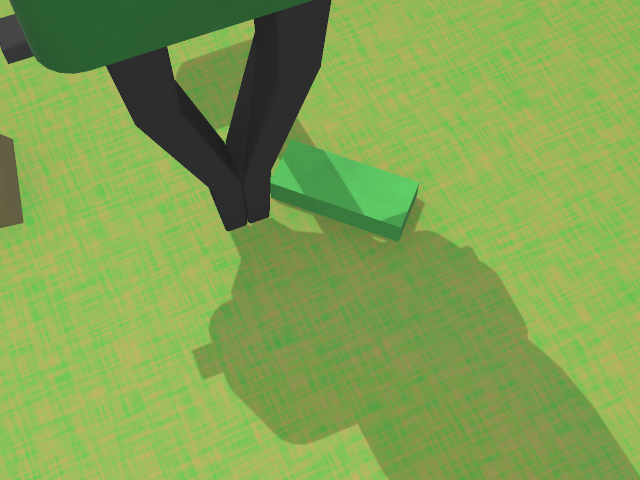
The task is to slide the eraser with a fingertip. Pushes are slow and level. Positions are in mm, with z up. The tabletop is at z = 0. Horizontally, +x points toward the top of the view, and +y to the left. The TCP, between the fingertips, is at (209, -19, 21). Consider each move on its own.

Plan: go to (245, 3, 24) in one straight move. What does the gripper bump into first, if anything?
Nothing

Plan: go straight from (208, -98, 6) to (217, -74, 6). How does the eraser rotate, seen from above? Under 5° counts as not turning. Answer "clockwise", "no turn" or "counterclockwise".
no turn

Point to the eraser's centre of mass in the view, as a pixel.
(344, 190)

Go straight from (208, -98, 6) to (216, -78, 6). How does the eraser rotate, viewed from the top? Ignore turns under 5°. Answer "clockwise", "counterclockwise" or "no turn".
no turn

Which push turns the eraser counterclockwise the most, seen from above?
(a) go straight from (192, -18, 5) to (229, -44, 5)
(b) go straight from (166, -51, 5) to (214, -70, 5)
(b)

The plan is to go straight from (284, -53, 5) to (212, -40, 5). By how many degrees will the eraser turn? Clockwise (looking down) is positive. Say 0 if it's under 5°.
-66

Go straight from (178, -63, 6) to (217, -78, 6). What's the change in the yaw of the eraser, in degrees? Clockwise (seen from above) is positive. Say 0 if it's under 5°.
-36

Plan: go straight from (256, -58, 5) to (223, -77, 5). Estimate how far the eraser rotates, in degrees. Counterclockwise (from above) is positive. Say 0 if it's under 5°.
-24

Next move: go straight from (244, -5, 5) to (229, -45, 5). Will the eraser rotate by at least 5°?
No.

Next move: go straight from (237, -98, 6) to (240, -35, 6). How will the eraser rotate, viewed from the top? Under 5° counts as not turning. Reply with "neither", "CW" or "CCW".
CCW
